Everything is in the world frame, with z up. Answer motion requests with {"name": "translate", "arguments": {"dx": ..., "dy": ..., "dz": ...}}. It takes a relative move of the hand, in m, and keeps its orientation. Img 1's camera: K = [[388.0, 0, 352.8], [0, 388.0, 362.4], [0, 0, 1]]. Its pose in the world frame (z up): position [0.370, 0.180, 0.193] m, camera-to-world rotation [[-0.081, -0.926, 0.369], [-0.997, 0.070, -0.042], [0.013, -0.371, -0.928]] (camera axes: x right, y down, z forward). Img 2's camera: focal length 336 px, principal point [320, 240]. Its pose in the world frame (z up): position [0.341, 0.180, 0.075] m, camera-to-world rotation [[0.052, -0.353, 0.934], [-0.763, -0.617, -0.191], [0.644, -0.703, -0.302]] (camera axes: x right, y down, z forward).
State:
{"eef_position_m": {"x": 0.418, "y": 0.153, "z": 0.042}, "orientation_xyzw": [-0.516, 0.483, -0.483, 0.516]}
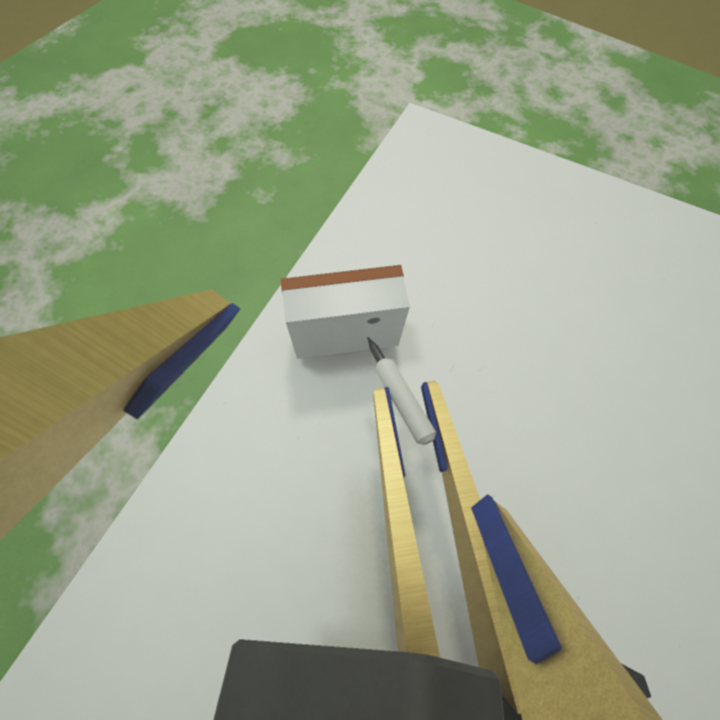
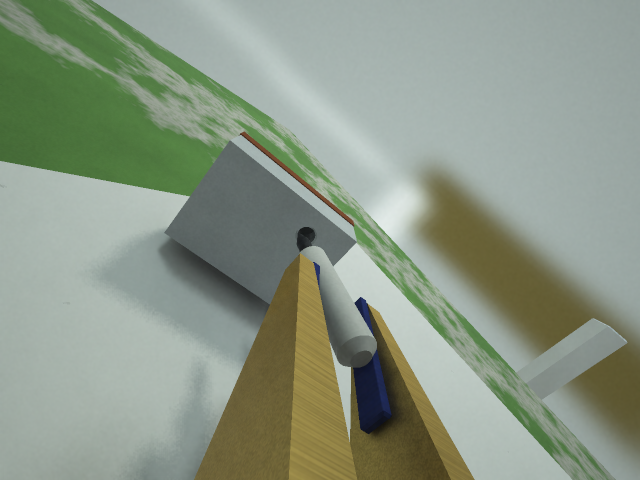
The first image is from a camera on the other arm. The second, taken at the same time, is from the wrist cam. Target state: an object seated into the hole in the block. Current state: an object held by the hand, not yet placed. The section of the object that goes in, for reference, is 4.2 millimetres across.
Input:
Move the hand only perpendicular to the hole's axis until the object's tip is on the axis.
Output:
{"name": "translate", "arguments": {"dx": 0.000, "dy": -0.004, "dz": -0.002}}

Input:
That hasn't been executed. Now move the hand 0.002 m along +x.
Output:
{"name": "translate", "arguments": {"dx": 0.002, "dy": 0.000, "dz": 0.000}}
